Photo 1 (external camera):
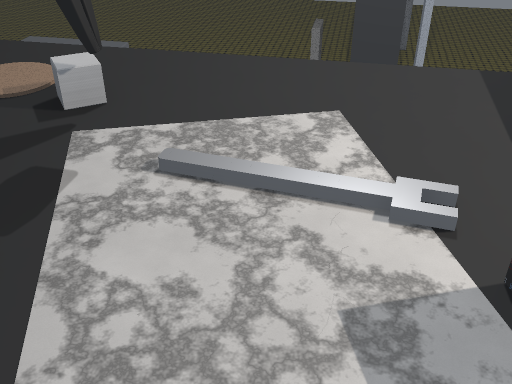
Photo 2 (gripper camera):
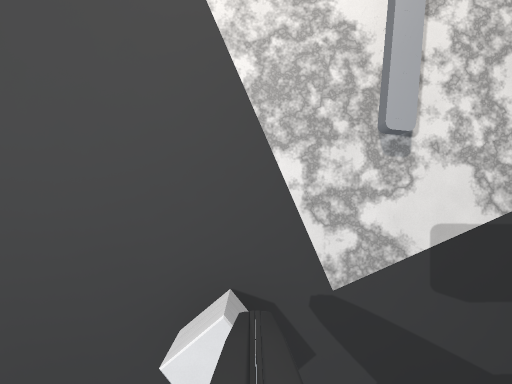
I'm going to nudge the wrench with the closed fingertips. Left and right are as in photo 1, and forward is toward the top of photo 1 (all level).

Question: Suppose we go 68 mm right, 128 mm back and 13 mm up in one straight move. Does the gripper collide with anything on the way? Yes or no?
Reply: No
